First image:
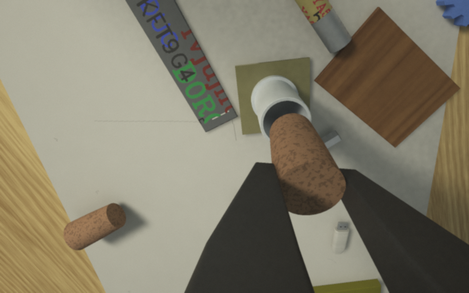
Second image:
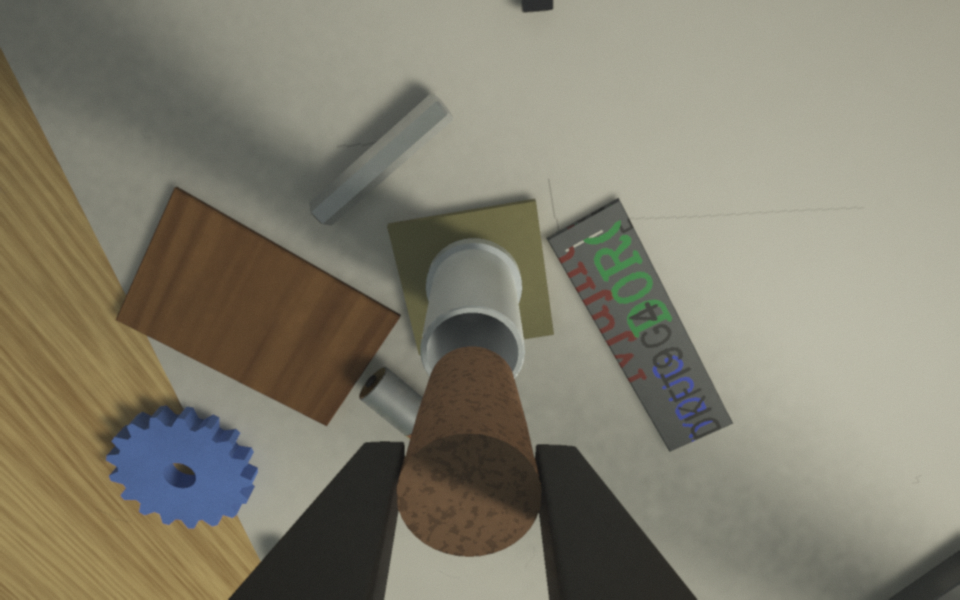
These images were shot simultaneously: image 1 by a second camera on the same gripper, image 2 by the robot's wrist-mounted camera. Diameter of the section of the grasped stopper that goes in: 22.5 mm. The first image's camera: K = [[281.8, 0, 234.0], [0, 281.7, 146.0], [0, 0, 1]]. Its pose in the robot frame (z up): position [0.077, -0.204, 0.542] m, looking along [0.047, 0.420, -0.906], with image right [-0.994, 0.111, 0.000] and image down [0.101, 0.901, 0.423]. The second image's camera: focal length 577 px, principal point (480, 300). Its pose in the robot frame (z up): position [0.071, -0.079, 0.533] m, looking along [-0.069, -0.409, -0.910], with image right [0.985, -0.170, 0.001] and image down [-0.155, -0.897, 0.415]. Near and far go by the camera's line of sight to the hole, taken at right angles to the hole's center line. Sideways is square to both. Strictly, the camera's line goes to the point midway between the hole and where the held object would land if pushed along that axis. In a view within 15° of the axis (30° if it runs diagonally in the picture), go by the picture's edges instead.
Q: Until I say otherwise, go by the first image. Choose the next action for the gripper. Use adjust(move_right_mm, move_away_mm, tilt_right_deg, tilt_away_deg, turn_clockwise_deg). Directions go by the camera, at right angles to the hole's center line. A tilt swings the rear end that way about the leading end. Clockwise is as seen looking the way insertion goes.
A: adjust(-0.2, 0.3, 4, -6, 0)
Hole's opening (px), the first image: (285, 122)
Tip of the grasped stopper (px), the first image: (291, 132)
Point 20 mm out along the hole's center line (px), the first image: (293, 138)
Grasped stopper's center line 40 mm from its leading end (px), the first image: (309, 189)
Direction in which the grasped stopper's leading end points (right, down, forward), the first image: [0.01, -0.53, 0.85]
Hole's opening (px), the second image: (472, 353)
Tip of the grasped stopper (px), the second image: (471, 386)
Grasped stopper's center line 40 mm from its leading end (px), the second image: (469, 494)
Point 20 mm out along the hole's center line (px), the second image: (471, 398)
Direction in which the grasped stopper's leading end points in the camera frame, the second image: [0.00, -0.30, 0.95]
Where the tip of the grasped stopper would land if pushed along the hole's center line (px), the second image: (472, 354)
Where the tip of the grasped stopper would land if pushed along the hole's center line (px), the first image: (285, 122)
